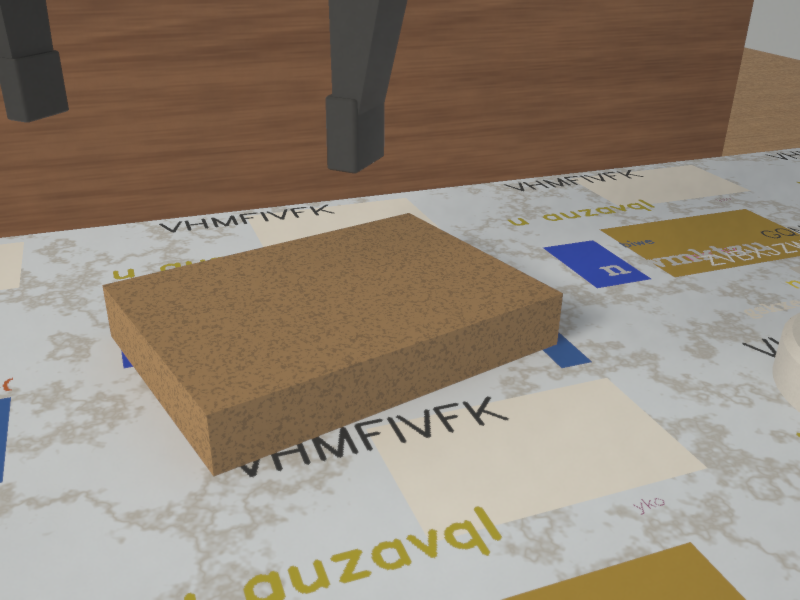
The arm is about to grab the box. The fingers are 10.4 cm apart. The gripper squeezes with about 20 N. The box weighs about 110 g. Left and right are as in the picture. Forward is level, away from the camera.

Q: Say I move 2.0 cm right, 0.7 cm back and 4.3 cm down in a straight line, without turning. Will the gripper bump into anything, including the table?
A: No.
